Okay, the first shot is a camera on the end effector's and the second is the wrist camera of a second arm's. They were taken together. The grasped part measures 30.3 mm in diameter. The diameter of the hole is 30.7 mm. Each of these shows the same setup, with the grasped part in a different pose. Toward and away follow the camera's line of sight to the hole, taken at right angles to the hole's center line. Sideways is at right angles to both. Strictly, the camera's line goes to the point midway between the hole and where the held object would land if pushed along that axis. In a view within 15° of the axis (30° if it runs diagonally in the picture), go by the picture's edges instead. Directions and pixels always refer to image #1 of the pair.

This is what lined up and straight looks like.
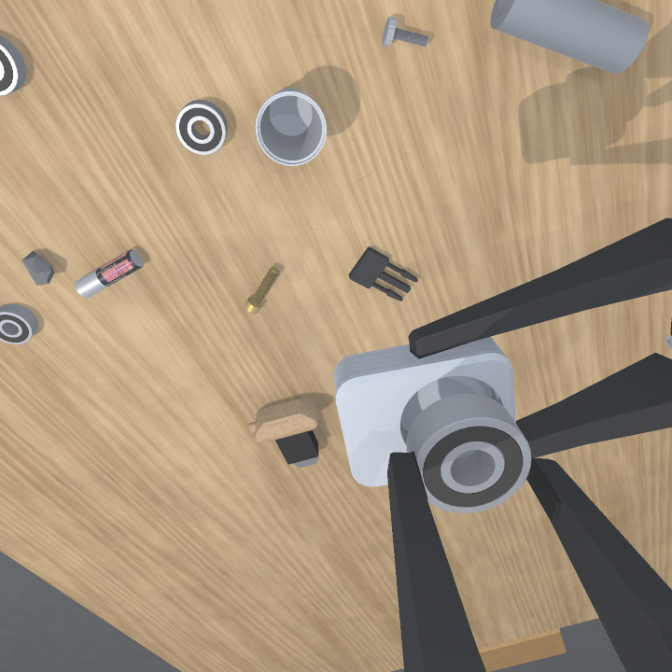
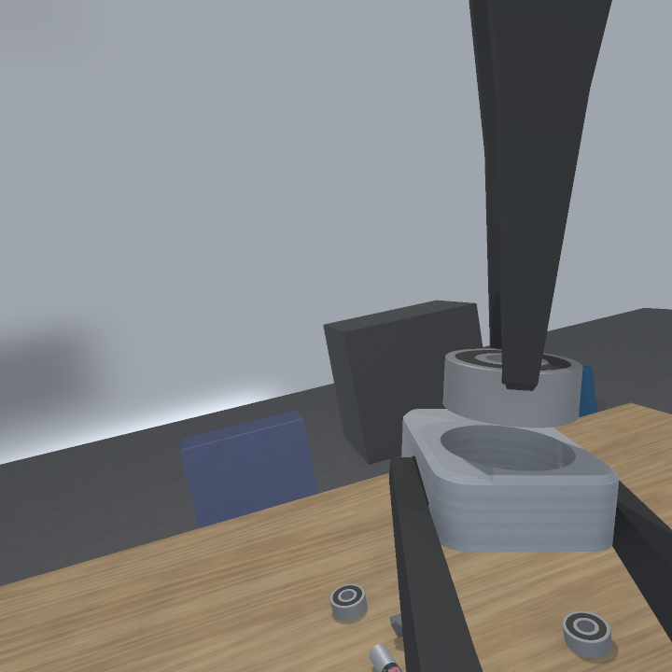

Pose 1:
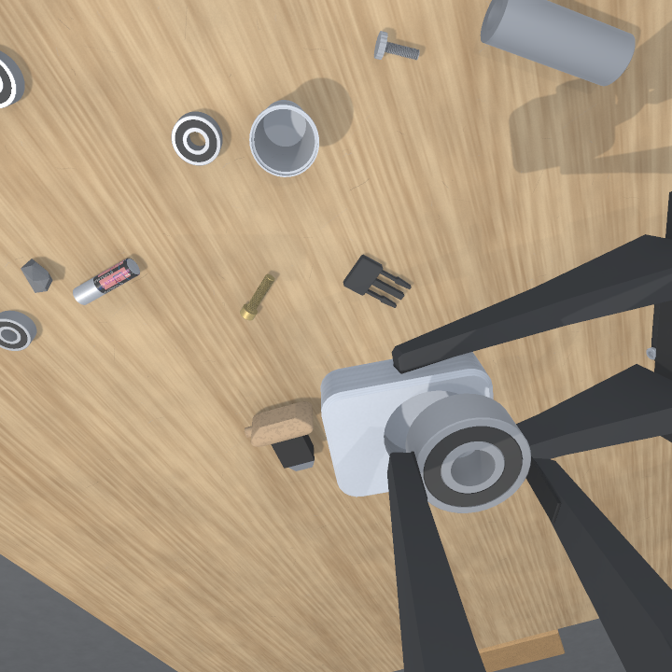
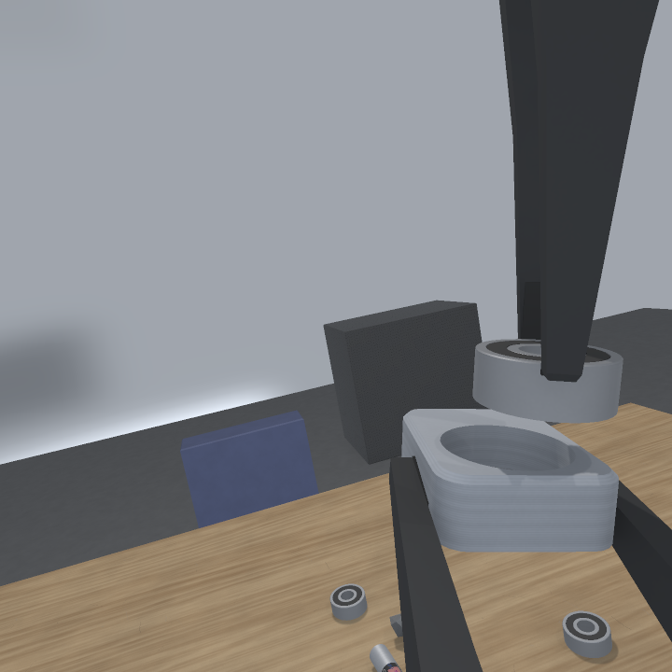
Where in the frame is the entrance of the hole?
[434, 434]

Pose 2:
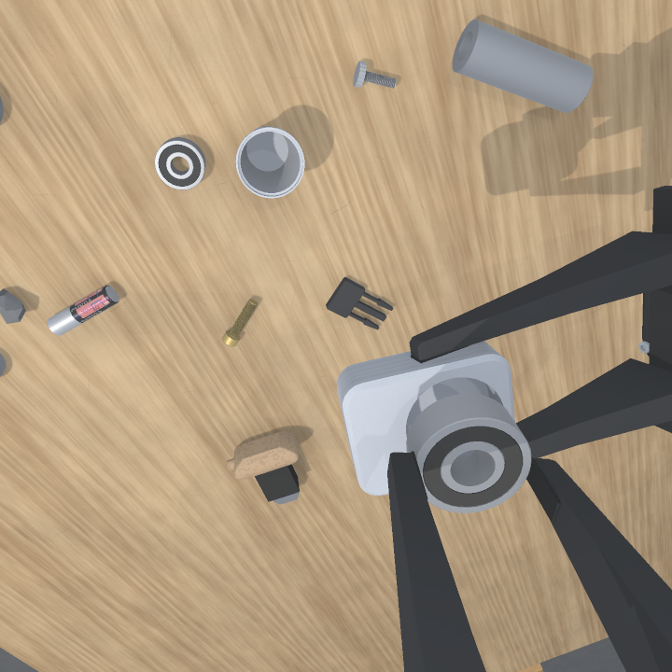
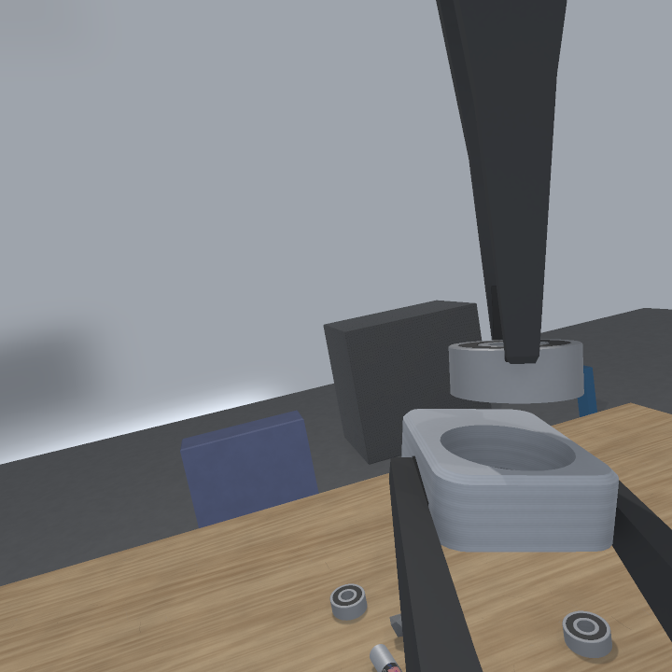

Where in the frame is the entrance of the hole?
[455, 424]
